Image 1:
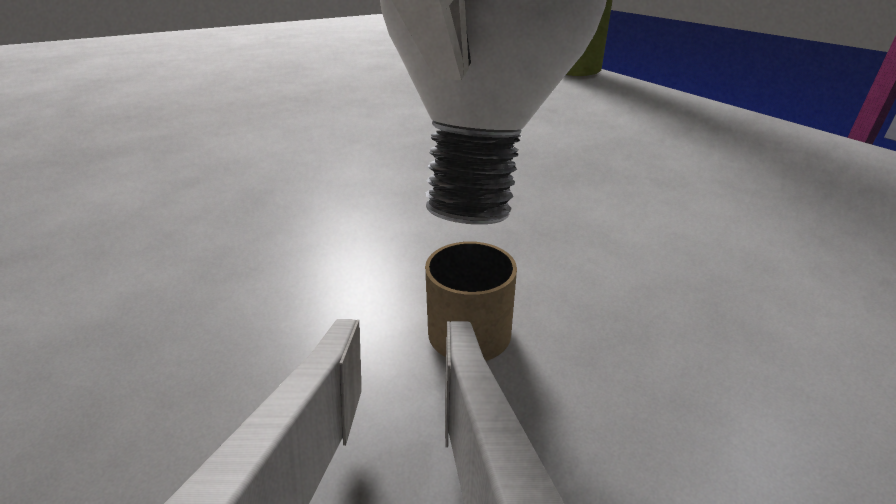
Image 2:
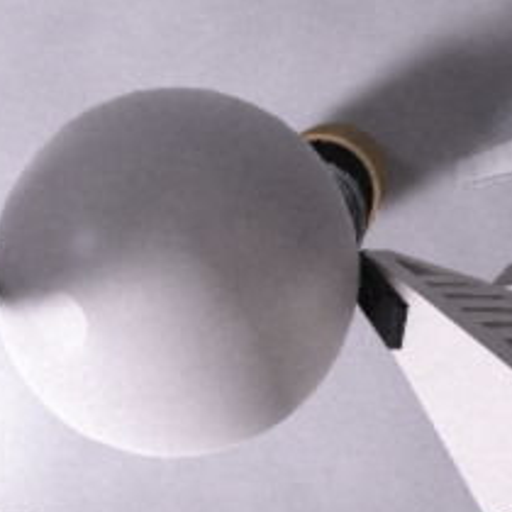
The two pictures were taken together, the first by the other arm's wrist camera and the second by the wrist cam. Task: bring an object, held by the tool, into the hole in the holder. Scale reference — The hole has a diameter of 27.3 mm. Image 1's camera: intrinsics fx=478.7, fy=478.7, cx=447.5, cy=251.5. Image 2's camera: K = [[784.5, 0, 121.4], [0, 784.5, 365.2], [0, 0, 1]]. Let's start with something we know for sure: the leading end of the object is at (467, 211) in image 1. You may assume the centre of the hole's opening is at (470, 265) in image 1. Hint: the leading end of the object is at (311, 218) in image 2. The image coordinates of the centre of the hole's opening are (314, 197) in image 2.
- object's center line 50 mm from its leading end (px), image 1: (487, 28)
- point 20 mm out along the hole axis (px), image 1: (472, 212)
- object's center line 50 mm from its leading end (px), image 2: (200, 264)
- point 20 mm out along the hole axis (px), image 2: (301, 213)
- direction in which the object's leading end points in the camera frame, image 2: [0.56, -0.30, 0.77]
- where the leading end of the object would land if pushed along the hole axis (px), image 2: (324, 201)
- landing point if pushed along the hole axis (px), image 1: (466, 269)
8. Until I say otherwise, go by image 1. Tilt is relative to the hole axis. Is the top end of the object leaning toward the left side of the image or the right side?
Right side
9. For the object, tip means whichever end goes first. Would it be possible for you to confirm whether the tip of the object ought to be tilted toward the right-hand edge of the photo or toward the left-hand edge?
It ought to be tilted toward the right-hand edge.
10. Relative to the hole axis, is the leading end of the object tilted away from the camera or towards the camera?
towards
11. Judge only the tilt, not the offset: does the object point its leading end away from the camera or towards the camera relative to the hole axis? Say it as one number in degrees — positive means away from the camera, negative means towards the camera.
-12
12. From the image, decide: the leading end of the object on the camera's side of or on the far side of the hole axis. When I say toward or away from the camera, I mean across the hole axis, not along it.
camera's side
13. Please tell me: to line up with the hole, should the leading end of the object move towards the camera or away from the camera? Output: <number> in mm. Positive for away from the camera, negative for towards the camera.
1.9
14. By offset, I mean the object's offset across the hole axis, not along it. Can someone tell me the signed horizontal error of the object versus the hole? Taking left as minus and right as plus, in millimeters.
-1.4 mm
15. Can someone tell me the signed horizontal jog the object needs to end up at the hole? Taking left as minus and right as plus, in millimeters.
+1.4 mm
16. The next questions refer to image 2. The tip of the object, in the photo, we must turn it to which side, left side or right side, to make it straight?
left
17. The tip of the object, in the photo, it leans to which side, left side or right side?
right
